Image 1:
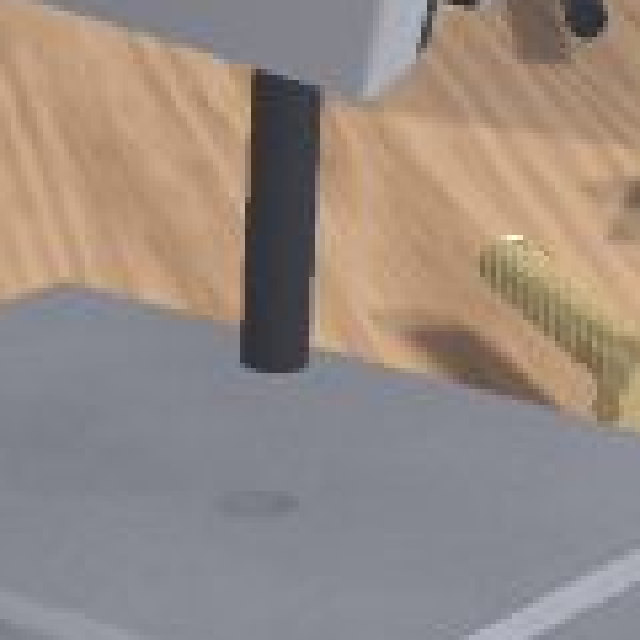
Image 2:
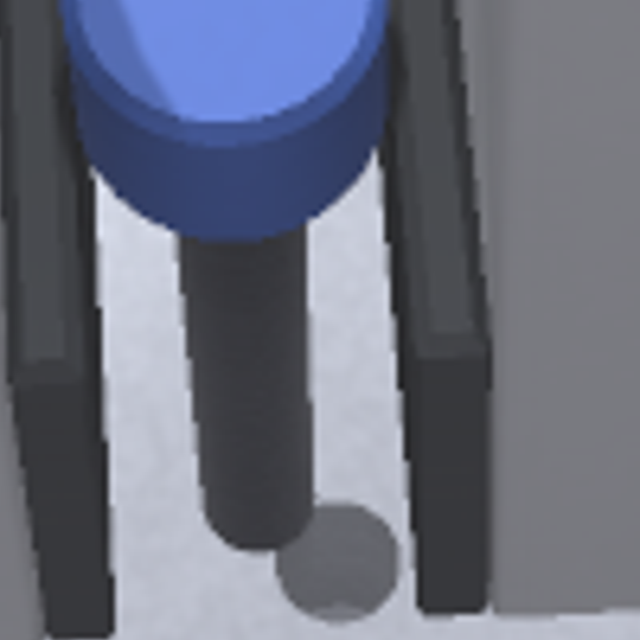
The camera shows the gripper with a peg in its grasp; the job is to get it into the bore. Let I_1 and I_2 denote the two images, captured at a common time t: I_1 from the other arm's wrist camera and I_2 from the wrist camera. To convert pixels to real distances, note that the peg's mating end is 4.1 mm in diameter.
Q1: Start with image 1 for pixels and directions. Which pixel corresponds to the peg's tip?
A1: (274, 361)
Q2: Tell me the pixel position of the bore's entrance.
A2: (255, 503)
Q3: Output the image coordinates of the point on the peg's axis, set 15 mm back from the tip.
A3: (285, 118)
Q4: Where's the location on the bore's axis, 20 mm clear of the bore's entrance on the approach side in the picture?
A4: (252, 178)
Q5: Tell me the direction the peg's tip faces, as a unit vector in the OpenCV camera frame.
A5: [-0.05, 0.95, 0.29]
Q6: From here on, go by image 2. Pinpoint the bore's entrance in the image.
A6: (338, 562)
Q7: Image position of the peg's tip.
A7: (258, 499)
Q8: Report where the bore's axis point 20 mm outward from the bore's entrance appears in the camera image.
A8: (335, 397)
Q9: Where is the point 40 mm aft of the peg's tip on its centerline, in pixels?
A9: (225, 19)
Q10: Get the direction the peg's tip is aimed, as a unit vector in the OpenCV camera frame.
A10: [0.04, 0.40, 0.92]
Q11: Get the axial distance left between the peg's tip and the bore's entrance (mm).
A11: 7.9 mm
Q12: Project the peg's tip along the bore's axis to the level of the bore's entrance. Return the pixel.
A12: (262, 560)
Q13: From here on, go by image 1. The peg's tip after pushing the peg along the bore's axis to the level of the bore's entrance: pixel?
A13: (275, 487)
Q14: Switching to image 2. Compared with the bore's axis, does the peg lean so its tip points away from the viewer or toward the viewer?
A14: toward
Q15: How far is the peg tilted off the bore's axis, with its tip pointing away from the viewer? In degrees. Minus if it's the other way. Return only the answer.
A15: -3.0
